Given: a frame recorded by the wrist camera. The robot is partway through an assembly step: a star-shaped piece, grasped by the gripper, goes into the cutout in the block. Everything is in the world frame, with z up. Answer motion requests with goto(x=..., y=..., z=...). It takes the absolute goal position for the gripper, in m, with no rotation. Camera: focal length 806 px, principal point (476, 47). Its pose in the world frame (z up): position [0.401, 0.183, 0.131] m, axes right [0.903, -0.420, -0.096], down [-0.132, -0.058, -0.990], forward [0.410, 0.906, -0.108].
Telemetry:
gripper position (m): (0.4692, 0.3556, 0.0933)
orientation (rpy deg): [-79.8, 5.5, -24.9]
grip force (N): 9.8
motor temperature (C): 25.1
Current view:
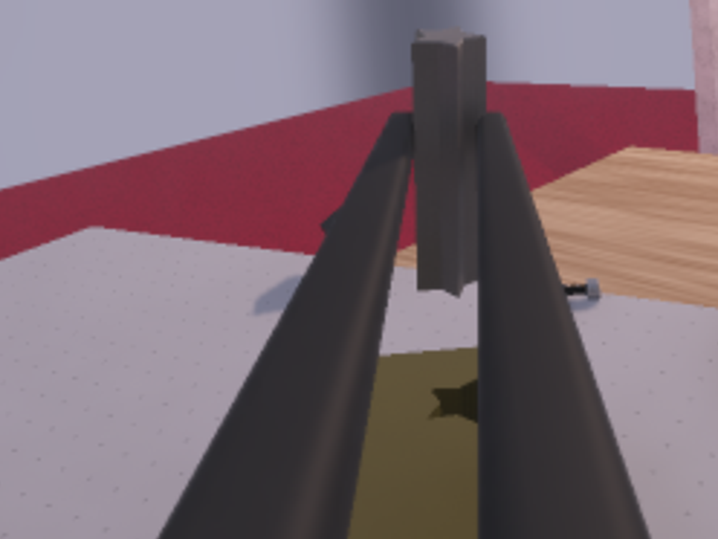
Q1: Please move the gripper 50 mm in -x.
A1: goto(x=0.4192, y=0.3556, z=0.0933)
